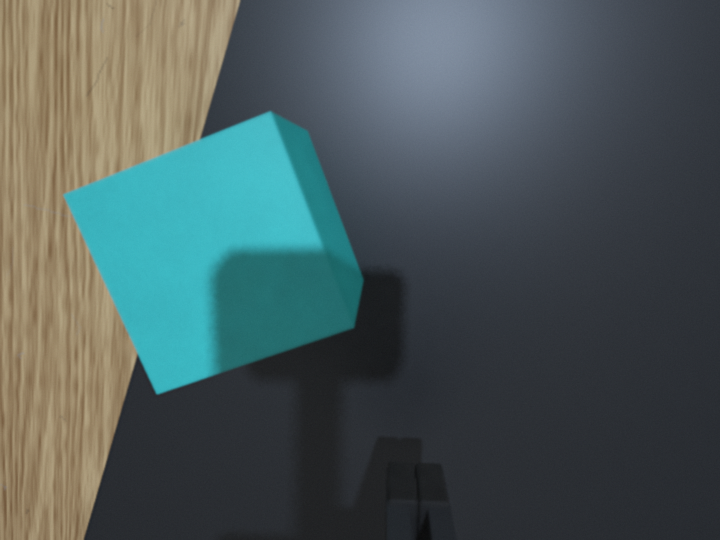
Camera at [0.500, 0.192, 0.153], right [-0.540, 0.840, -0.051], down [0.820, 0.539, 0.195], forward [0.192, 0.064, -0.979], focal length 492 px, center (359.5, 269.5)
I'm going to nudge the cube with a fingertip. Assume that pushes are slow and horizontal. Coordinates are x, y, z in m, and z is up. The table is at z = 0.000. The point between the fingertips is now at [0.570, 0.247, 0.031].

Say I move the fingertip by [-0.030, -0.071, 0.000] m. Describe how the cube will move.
It slides along with almost no turn.

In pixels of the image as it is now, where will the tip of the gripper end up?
[250, 270]

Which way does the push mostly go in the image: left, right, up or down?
up

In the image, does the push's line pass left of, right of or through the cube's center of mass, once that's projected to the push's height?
Through it
